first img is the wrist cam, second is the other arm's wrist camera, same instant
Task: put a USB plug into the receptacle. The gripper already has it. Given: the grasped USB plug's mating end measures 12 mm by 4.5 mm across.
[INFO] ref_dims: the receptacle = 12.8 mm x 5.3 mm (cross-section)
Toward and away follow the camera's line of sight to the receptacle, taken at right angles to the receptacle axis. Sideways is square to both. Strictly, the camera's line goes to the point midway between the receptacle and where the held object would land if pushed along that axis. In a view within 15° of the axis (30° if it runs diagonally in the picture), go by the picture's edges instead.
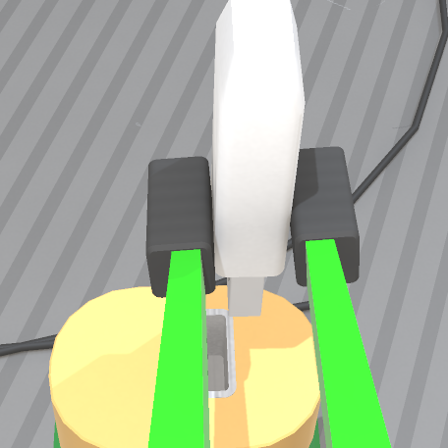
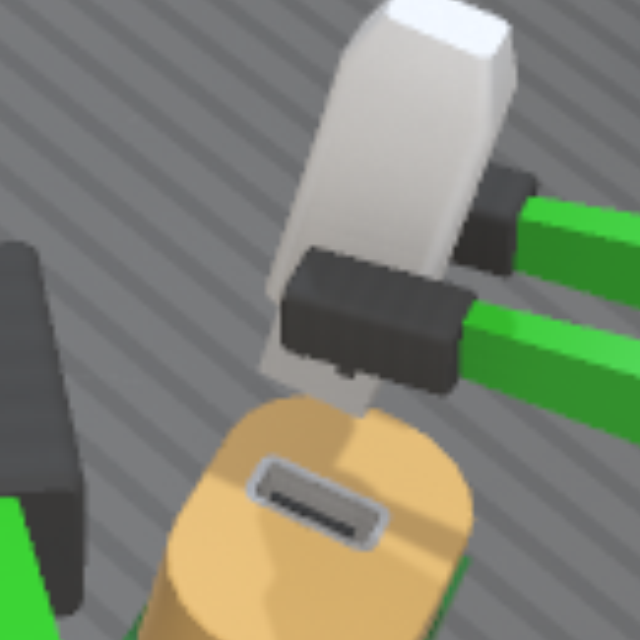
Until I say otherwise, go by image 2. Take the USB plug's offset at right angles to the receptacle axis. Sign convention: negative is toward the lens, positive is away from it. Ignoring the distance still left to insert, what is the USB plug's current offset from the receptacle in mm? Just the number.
5
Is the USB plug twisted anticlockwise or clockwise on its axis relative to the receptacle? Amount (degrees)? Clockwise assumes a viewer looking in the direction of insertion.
0 degrees
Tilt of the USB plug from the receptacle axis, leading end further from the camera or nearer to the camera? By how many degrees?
0 degrees
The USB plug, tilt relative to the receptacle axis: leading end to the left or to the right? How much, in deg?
0 degrees
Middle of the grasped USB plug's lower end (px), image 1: (242, 281)
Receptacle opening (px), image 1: (209, 352)
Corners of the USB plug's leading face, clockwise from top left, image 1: (225, 247), (256, 246), (260, 317), (228, 317)
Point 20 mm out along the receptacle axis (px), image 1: (212, 276)
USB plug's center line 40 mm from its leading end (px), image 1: (257, 86)
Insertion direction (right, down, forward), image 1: [-0.08, 0.61, 0.79]
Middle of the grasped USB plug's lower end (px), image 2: (317, 384)
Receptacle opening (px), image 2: (317, 503)
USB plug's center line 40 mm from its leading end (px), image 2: (419, 98)
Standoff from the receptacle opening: 11 mm
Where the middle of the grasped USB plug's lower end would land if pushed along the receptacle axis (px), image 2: (291, 455)
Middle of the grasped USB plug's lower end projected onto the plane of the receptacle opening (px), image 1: (239, 323)
